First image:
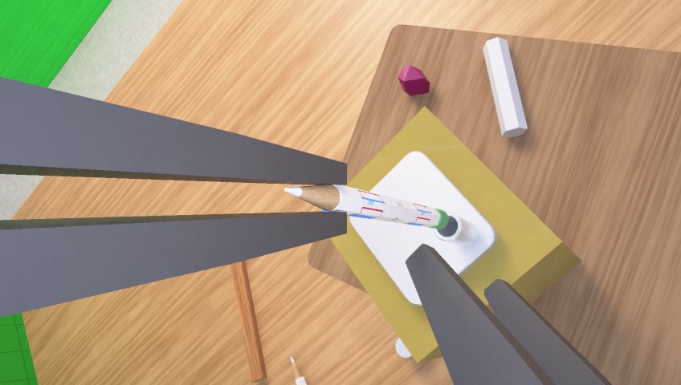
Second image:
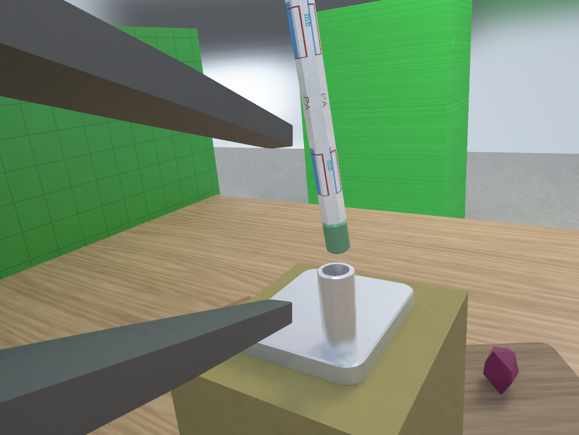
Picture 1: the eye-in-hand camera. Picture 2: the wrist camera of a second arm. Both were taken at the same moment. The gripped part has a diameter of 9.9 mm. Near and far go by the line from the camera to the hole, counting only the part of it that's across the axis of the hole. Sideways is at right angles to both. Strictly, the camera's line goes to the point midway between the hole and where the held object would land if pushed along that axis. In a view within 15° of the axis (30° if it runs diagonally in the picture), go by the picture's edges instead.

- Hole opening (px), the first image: x=447, y=226
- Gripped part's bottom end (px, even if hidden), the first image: x=439, y=219
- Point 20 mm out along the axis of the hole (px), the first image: x=433, y=220
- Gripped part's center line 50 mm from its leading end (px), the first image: x=400, y=211
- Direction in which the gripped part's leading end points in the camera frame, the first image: [0.50, 0.11, 0.86]
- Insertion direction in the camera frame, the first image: [0.50, 0.21, 0.84]
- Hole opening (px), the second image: x=335, y=269
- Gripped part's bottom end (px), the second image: x=338, y=249
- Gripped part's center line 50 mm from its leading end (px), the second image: x=319, y=128
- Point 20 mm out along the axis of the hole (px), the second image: x=332, y=224
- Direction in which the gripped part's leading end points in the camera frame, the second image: [0.18, 0.93, 0.33]
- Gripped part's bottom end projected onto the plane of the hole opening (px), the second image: x=339, y=267
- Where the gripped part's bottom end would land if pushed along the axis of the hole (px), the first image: x=445, y=221

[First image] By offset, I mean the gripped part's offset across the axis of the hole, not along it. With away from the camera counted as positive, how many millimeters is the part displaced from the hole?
2 mm

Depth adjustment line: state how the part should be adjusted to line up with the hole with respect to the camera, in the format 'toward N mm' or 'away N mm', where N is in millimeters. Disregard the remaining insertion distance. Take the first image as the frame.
toward 2 mm

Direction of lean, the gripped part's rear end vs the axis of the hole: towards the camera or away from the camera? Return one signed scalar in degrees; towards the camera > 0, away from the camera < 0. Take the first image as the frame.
3

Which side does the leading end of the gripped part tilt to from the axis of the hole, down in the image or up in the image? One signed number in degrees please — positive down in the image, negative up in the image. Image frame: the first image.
-5

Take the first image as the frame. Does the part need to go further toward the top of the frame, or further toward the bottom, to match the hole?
Further toward the bottom

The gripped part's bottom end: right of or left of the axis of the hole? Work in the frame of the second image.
Right

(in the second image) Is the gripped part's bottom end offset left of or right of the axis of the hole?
Right
